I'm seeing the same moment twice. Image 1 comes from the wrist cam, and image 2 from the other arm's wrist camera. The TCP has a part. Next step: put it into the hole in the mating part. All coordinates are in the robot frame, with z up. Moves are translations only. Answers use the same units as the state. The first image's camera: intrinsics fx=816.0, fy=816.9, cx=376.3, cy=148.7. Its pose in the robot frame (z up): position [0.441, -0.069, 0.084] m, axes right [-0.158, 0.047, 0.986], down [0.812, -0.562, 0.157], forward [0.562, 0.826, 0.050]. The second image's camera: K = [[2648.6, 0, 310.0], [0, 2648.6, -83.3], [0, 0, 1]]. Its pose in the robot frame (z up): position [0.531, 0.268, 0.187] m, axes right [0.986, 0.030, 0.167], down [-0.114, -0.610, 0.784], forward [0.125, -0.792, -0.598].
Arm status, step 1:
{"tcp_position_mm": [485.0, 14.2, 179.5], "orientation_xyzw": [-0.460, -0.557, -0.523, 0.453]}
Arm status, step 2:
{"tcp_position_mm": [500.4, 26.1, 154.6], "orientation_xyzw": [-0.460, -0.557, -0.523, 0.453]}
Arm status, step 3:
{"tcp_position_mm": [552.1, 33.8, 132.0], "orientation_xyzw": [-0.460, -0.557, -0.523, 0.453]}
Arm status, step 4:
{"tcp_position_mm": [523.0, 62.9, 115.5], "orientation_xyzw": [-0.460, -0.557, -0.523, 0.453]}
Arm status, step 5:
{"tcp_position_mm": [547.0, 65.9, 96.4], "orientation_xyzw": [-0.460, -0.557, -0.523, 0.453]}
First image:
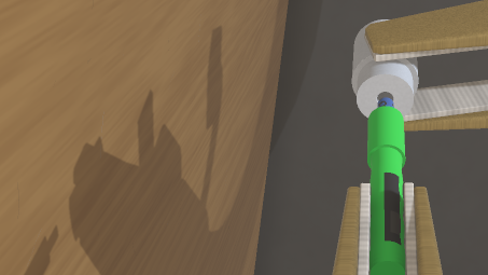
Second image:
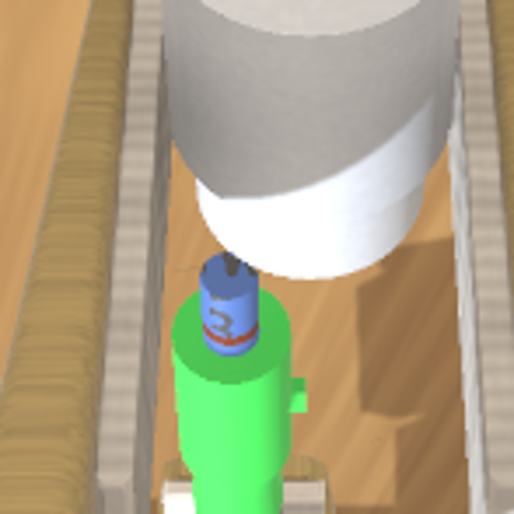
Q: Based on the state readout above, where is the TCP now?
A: [547.0, 65.9, 96.4]
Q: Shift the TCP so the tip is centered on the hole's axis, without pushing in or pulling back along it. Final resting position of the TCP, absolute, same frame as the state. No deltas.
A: [552.7, 66.1, 97.2]
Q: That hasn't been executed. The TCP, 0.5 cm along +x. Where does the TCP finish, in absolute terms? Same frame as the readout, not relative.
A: [552.0, 65.9, 96.4]
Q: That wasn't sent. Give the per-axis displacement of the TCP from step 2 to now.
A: [46.6, 39.8, -58.2]
